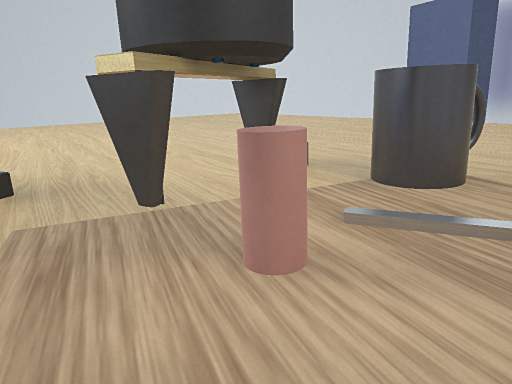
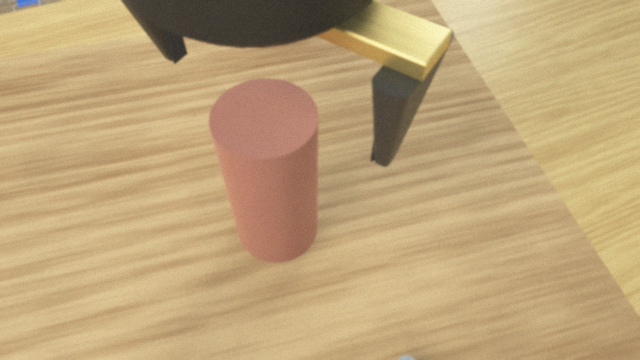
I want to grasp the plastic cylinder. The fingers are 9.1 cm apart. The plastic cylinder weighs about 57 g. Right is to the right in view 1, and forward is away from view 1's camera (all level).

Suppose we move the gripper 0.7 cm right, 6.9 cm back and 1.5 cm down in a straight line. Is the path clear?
No
